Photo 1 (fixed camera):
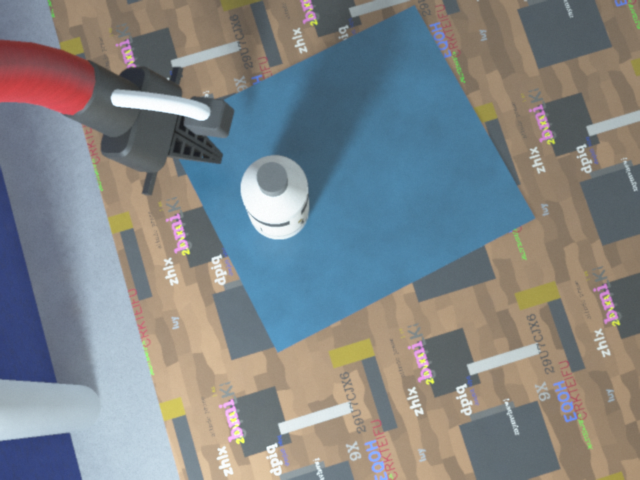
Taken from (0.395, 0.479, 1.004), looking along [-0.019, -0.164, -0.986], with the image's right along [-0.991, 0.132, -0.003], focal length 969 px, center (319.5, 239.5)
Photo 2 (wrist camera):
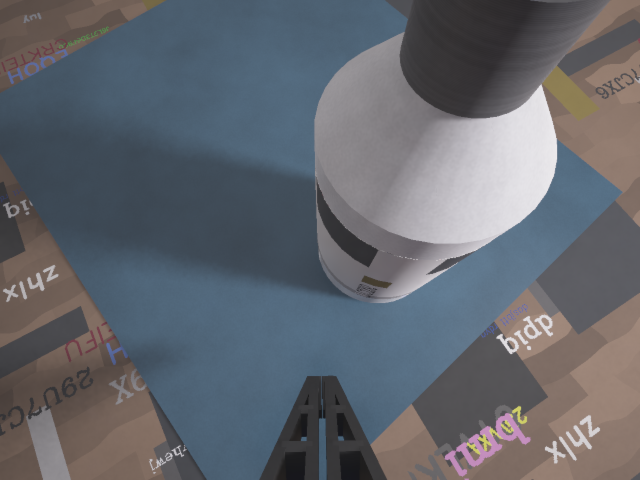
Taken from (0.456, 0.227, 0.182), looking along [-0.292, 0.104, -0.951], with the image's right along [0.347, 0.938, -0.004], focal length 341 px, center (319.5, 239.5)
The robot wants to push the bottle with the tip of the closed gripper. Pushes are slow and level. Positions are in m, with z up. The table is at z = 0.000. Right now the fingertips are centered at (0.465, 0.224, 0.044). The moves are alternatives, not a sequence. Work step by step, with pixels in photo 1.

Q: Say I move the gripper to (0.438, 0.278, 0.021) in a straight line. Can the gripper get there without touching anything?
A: Path of the gripper's tip: (220, 159) to (255, 211)
Height above the table: 0.044 m to 0.021 m
After 0.049 m, a finger hits the bottle at (247, 199).
Answer: No

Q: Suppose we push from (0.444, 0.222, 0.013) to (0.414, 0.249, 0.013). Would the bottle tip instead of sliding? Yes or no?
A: Center of mass: (276, 197)
Path: (243, 162) to (274, 183)
The push is 0.013 m up, and the edge of the base is 0.032 m past the center of mass.
Tipping takes table friction over about 2.5, and most tables have less.
Answer: No

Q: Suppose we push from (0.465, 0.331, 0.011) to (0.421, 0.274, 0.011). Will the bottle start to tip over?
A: Center of mass: (276, 197)
Path: (236, 266) to (271, 207)
The push is 0.011 m up, and the edge of the base is 0.032 m past the center of mass.
Tipping takes table friction over about 2.9, and most tables have less.
Answer: No.

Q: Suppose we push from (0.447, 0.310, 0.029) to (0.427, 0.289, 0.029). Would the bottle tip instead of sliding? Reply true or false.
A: Center of mass: (276, 197)
Path: (249, 242) to (266, 219)
The push is 0.029 m up, and the edge of the base is 0.032 m past the center of mass.
Tipping takes table friction over about 1.1, and most tables have less.
Answer: false

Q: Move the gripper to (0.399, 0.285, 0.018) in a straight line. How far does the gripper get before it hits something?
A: Path of the gripper's tip: (220, 159) to (293, 213)
Height above the table: 0.044 m to 0.018 m
After 0.040 m, a finger hits the bottle at (251, 187).
Answer: About 0.040 m
